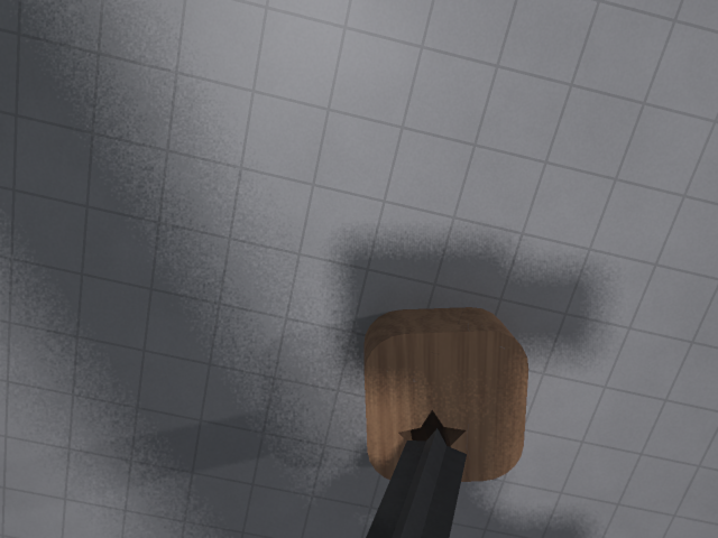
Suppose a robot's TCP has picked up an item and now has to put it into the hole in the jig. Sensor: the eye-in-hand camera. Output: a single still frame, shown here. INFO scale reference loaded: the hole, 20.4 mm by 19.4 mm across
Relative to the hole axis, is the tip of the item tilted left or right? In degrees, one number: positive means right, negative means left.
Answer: 20
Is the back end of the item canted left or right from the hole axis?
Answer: Left
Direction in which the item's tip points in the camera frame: [0.35, -0.25, 0.90]
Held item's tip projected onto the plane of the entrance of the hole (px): [430, 430]
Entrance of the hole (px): [432, 441]
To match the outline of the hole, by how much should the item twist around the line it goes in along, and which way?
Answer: Anticlockwise, 2°.
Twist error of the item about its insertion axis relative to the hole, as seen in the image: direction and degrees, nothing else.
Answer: clockwise 2°
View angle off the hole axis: 37 deg
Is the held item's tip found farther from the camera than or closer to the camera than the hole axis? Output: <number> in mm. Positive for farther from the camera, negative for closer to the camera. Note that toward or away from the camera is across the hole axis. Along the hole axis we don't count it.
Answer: -3.7
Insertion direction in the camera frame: [0.00, -0.25, 0.97]
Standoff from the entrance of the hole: 10.3 mm
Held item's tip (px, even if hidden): [436, 453]
